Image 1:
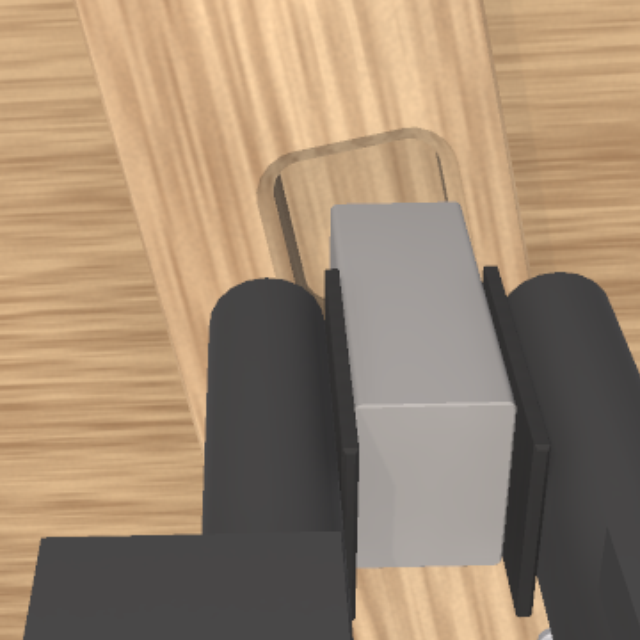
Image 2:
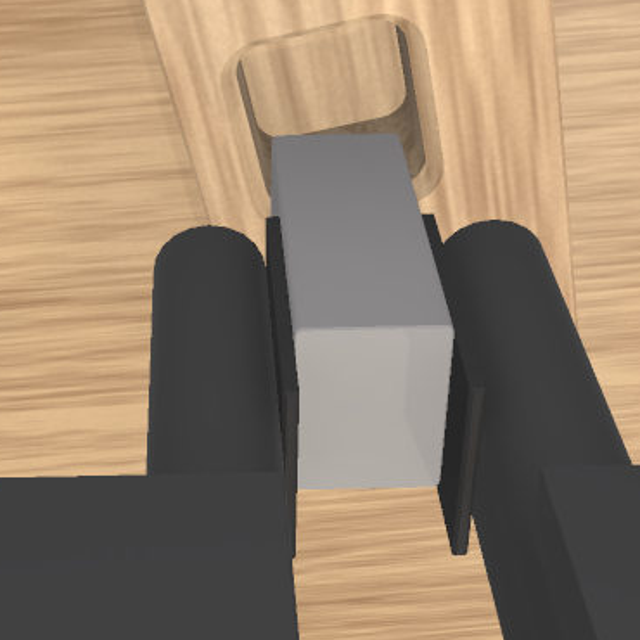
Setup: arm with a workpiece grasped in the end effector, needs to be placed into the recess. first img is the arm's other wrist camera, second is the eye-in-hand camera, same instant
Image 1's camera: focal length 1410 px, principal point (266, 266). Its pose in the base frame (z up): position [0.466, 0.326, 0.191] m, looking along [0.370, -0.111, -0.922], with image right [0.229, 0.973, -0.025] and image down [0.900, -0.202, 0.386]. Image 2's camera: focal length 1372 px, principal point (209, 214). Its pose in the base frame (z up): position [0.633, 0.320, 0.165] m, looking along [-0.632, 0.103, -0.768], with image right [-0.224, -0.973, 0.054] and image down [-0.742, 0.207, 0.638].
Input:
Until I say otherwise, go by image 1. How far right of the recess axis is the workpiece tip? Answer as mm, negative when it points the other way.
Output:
2.1
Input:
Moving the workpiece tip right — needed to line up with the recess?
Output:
no
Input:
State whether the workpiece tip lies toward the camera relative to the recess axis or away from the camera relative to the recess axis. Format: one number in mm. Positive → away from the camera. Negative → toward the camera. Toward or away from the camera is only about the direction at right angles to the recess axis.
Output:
-1.9
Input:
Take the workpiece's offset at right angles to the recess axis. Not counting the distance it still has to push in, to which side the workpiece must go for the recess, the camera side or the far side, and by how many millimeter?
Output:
To the far side, 1.9 mm.
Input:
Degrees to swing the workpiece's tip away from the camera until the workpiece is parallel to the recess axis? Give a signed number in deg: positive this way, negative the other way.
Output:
9
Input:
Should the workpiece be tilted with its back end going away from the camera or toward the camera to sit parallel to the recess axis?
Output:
toward
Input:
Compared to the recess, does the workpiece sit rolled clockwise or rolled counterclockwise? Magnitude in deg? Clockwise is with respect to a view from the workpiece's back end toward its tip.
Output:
clockwise, 12°
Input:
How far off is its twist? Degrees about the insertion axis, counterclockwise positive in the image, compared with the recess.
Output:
-12
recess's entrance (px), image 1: (372, 252)
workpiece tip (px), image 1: (393, 276)
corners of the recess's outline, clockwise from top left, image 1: (266, 173), (436, 137), (473, 327), (312, 359)
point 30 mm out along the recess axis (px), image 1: (385, 361)
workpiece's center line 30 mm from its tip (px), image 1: (421, 441)
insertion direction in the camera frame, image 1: [0.02, -0.39, 0.92]
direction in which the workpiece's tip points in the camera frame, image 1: [-0.01, -0.52, 0.86]
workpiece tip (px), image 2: (332, 207)
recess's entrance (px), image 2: (335, 127)
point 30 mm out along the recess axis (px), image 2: (371, 295)
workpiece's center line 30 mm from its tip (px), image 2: (361, 365)
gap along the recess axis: 12.6 mm
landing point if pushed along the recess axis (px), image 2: (320, 142)
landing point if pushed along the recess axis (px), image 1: (387, 236)
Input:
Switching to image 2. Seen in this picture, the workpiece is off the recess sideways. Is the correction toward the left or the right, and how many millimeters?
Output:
Toward the right, 2.2 mm
